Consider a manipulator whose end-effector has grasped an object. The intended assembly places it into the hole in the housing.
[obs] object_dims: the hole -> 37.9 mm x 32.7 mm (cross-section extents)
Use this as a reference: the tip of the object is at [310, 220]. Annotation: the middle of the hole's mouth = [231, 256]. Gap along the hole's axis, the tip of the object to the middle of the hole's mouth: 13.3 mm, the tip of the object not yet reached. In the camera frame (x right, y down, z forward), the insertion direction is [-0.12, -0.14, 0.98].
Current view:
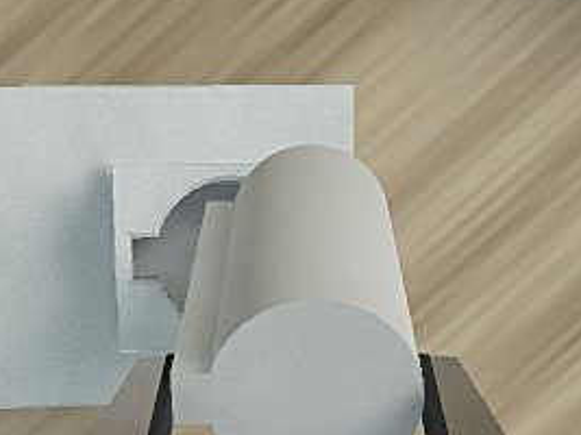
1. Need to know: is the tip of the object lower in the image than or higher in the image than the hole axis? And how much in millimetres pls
higher, 7.6 mm

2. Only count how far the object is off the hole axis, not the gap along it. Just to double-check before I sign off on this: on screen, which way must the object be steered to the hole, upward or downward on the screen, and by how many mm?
Downward, 7.6 mm

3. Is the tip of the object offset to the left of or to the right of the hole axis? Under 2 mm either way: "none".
right

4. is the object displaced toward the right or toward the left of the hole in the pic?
toward the right
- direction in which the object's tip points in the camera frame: [0.00, -0.47, 0.88]

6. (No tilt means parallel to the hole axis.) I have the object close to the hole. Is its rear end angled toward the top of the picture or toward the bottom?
Bottom

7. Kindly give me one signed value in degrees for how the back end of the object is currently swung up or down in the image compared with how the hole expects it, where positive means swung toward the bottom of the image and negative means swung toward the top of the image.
+20°
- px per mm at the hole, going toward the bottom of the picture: 4.7
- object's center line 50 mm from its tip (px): [313, 321]

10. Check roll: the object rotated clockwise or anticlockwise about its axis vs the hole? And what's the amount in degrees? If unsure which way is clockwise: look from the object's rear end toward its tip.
0°
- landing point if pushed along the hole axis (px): [302, 221]
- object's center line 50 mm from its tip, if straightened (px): [350, 219]
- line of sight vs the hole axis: 4°
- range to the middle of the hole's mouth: 25.6 cm
